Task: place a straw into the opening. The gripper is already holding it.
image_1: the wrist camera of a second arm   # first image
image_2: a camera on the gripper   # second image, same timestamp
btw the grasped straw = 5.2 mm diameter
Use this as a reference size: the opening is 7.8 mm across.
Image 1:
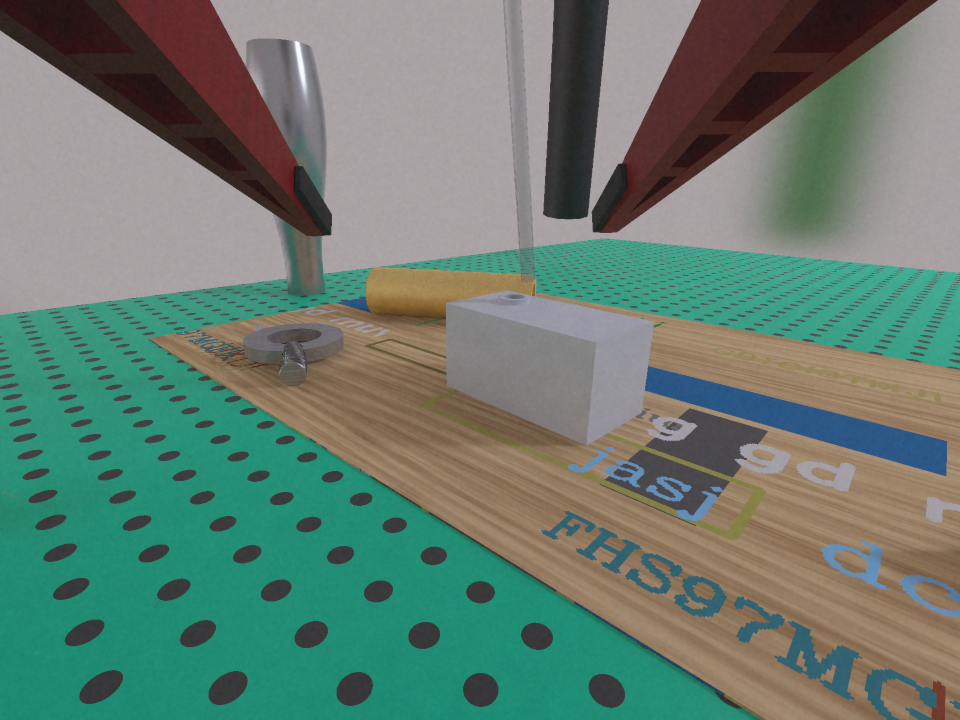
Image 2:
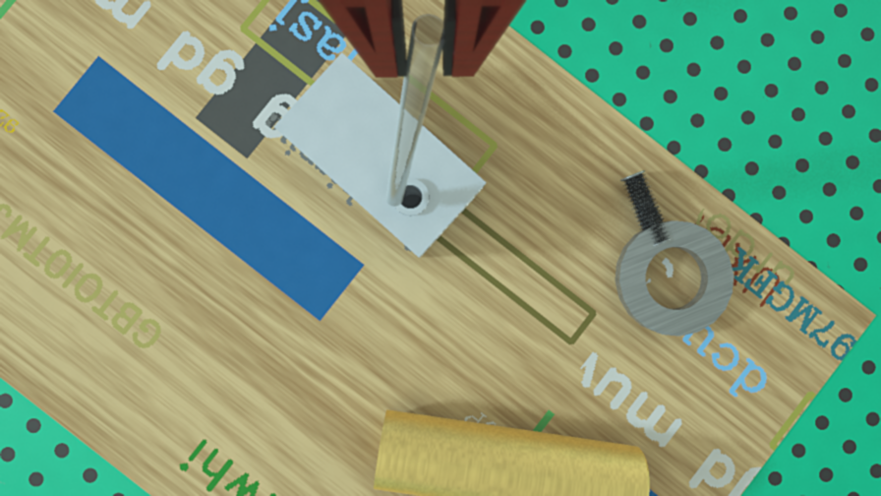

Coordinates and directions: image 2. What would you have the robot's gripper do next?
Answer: Tilt the straw's tail end 6 deg to the left and 8 deg toward the bottom of the picture, pivoting on its tip. Shift the straw 4.8 mm to the right and 1.1 mm toward the top of the picture. Then guide it straight in.
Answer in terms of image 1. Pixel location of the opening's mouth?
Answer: (514,296)
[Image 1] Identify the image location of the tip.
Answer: (528,280)
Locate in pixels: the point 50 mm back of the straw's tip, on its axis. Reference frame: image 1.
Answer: (519,129)
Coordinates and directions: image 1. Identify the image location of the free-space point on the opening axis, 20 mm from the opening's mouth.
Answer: (516,240)
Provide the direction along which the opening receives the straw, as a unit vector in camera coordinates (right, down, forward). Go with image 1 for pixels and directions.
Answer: [-0.01, 0.94, 0.35]
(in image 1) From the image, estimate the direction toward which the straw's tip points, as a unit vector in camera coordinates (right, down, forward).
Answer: [0.10, 0.88, 0.47]
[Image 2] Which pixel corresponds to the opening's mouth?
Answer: (410,196)
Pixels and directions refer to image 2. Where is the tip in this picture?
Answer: (394,198)
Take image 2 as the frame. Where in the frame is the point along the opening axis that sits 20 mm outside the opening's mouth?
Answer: (408,190)
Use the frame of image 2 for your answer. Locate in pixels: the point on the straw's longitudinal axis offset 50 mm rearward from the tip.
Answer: (404,149)
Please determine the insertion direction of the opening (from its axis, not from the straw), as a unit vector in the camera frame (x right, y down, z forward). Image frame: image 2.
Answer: [-0.02, 0.02, 1.00]
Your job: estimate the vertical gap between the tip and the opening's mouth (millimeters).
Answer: 6.0 mm
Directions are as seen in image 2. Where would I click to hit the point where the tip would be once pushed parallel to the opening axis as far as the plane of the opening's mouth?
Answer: (395,200)
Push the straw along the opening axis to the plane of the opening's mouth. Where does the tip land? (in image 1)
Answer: (527,296)
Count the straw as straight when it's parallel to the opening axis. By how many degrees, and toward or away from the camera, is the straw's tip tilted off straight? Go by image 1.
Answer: 8 degrees, away from the camera.
